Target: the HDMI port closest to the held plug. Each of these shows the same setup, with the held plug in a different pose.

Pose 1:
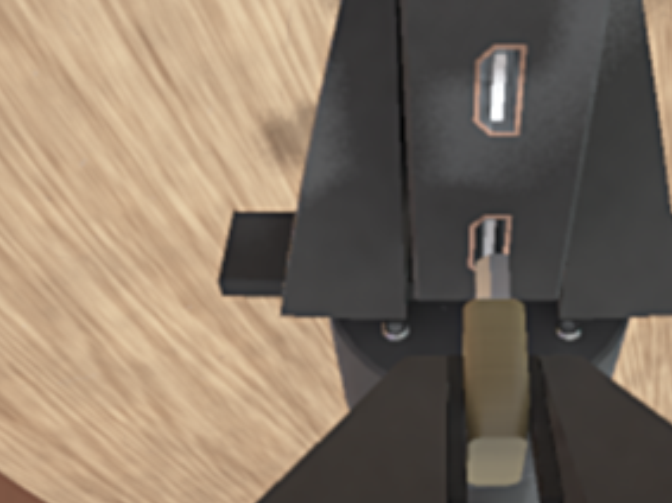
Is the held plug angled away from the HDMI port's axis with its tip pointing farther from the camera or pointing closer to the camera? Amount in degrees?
0 degrees
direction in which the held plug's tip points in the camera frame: [-0.01, -0.74, 0.68]

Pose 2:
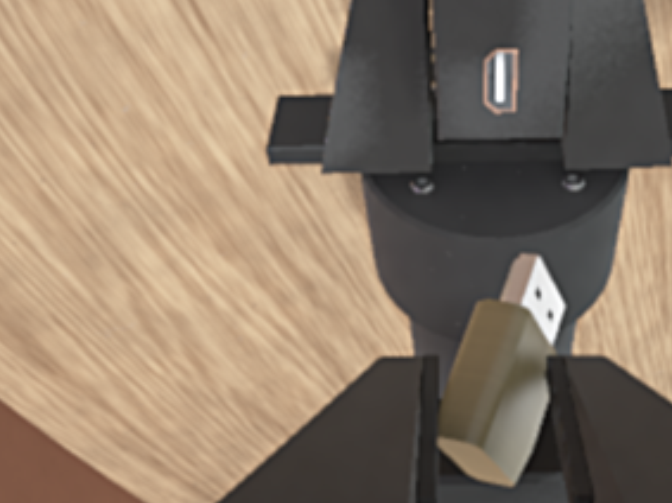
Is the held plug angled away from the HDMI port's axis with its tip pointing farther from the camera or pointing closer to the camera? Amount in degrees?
closer, 6 degrees
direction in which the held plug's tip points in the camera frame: [0.32, -0.78, 0.54]
